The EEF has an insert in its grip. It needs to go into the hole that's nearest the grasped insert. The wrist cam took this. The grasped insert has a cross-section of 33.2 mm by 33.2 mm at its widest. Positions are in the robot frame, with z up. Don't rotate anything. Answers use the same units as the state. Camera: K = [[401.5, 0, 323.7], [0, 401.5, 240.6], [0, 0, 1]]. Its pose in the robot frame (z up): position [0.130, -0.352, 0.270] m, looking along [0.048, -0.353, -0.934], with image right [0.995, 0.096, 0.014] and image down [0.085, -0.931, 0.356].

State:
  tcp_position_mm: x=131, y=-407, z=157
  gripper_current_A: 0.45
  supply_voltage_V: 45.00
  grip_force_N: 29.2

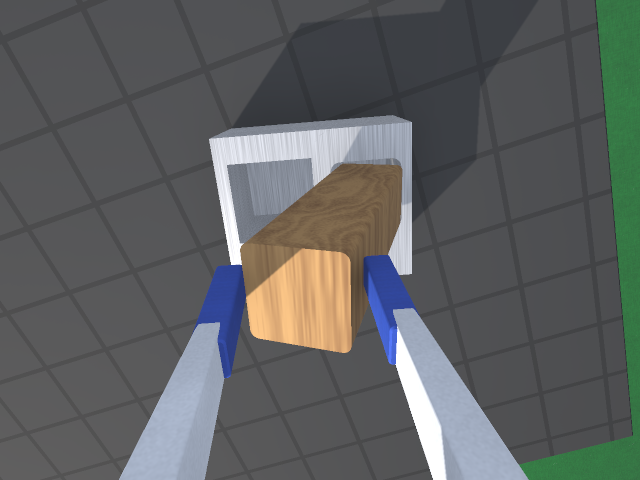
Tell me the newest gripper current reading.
0.45 A
